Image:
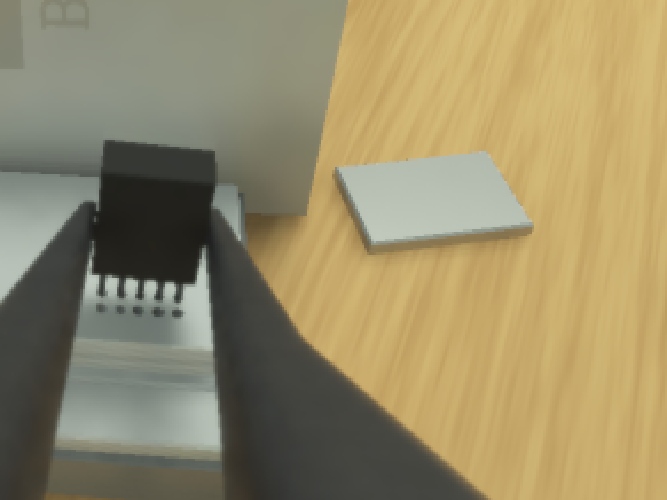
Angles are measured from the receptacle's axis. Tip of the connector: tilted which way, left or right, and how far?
3.8° to the left
